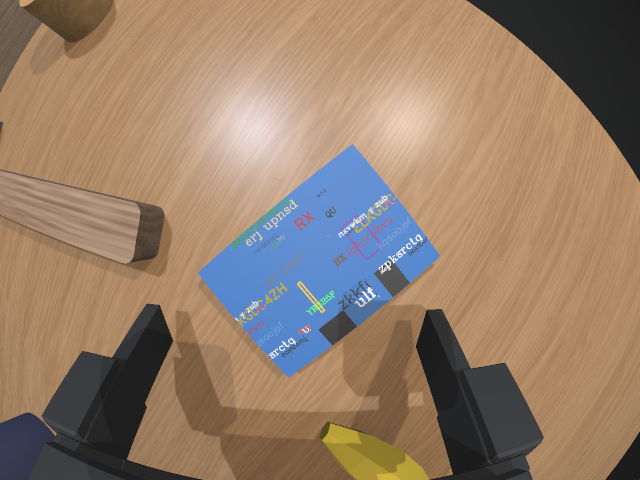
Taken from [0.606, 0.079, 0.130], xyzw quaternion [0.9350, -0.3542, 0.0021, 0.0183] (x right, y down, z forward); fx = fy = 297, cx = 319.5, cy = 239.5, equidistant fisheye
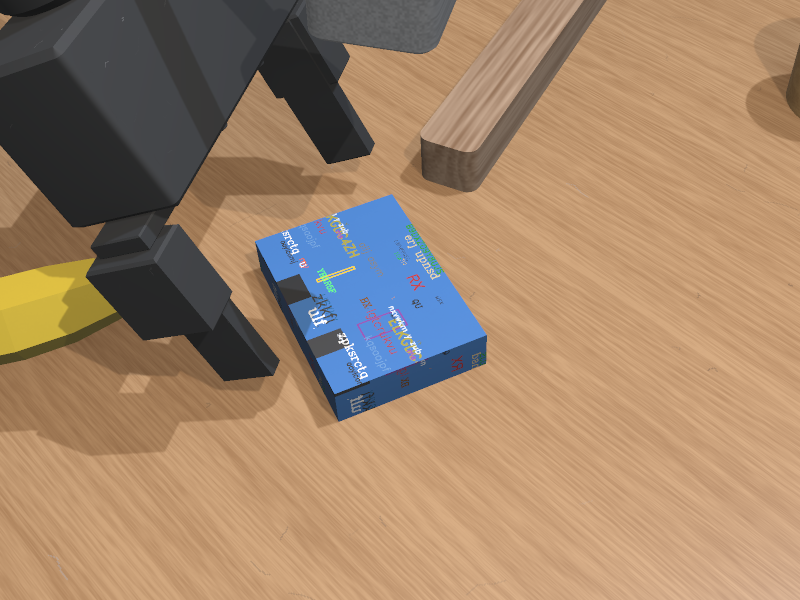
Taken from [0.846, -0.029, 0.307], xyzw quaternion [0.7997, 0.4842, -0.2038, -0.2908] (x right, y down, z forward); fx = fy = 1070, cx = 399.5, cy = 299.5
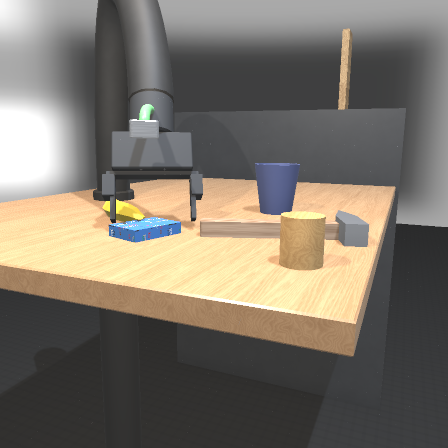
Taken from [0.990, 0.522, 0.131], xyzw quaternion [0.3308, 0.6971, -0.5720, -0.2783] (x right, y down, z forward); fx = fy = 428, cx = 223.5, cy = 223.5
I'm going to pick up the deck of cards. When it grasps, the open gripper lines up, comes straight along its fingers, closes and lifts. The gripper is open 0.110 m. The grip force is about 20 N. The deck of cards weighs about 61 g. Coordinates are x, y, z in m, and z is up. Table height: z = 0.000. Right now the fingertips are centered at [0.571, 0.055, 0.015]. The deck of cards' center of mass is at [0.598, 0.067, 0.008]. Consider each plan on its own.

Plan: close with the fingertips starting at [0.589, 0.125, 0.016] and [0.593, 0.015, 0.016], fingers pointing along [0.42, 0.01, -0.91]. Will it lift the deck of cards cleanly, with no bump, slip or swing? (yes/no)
yes

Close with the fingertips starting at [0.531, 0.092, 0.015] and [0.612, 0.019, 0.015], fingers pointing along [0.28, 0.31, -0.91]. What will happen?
It slips out of the fingers as they lift.

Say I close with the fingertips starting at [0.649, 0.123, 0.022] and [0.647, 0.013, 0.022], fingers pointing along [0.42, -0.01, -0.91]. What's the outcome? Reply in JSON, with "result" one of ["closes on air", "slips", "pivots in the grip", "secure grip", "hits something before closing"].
{"result": "closes on air"}

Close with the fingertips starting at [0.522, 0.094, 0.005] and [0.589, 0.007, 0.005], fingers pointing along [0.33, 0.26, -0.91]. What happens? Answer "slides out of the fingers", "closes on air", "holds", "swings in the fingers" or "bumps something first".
slides out of the fingers

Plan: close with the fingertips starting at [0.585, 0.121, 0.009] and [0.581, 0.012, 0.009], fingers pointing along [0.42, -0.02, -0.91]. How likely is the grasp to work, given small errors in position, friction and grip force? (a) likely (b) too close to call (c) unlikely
a

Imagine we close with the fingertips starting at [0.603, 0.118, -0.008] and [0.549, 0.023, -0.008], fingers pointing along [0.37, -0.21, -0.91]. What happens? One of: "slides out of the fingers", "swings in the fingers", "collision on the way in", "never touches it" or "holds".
collision on the way in
